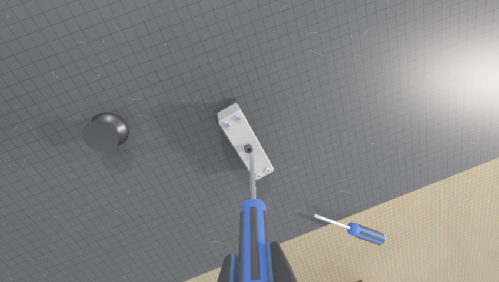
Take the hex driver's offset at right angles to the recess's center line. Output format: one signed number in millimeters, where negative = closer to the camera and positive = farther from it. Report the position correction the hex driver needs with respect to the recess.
-2.4

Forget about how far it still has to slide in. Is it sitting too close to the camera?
No

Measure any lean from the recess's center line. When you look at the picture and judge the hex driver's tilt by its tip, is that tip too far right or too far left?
The tip is too far right.
